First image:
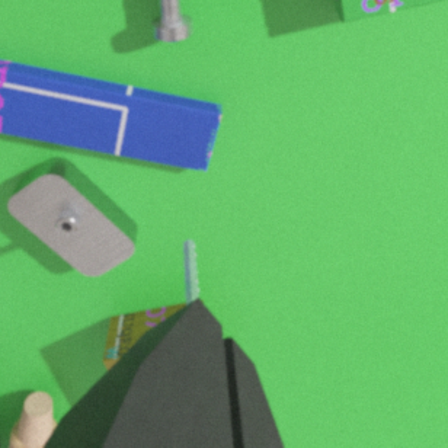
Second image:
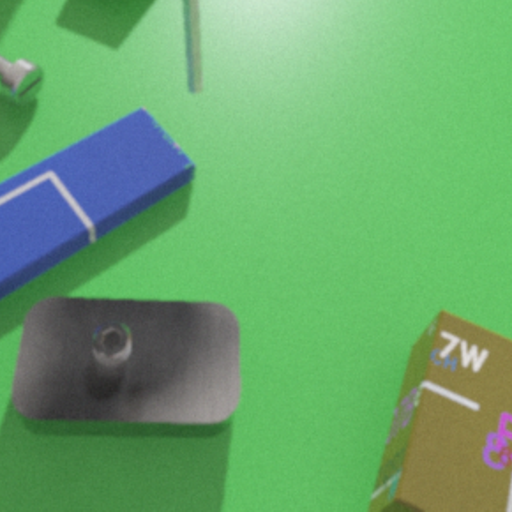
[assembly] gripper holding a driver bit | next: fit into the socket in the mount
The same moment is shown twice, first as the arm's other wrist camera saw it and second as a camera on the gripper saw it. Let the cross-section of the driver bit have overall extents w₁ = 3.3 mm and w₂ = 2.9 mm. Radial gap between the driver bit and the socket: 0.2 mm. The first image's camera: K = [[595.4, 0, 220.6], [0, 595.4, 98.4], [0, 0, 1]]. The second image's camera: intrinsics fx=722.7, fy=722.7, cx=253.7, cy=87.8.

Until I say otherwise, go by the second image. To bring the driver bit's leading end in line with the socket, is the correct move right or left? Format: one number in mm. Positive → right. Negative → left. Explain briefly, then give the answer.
Tip at (195, 90), socket at (111, 338)
Gap along the axis ≈ 24.7 mm
Pushed straight in, it lands at (188, 160)
Its miss has a component of 67.8 px right
Scale that way ≈ 4.98 px/mm
Offset = 67.8 / 4.98 = 13.6 mm
So: -13.6
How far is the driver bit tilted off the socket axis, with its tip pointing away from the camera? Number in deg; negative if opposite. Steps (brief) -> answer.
If it were straight, the driver bit would be seen about 40° from end-on
It's seen about 50° from end-on
Its back end leans 50 - 40 = 10° away from the camera, so its tip points towards the camera
So: -10
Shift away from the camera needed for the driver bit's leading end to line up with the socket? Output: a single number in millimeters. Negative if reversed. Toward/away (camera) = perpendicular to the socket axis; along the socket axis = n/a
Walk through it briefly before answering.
The second image: tip at (195, 90), socket at (111, 338)
The first image: tip at (188, 244), socket at (66, 226)
Let g be the gap along the axis, d the offset away from the second image's camera, and s the offset to the right in the second image
s ≈ 13.6 mm
In the second image it looks 44.0 mm out along the axis: 0.36 g + 0.93 d - 0.12 s = 44.0
In the first image it looks -3.9 mm out along the axis: 0.67 g - 0.64 d + 0.38 s = -3.9
Solving: g = 24.3 mm, d = 39.6 mm
So: -39.6
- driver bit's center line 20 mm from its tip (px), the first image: (191, 289)
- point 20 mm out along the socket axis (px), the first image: (50, 273)
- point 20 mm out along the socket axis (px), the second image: (109, 292)
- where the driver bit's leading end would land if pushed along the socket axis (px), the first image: (191, 188)
